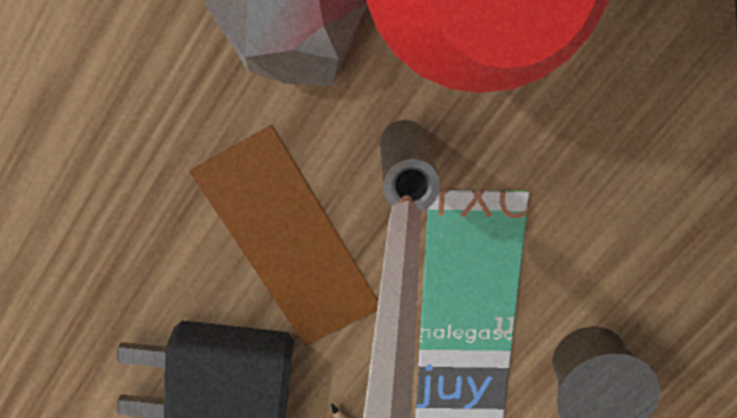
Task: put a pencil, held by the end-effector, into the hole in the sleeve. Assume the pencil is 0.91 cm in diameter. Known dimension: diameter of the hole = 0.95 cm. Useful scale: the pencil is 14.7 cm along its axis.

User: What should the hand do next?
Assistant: Swing the pencil's rear end 5° to the right and 2° nearer to the camera, pivoting on its leading end. Shift the pencil 1.6 mm to the right and 0.9 mm nearer to the camera. Then push it straight in.
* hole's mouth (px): (411, 186)
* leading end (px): (407, 195)
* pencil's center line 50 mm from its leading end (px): (399, 278)
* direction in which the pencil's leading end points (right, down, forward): [0.08, -0.50, 0.86]
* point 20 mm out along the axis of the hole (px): (415, 211)
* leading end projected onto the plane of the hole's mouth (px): (406, 190)
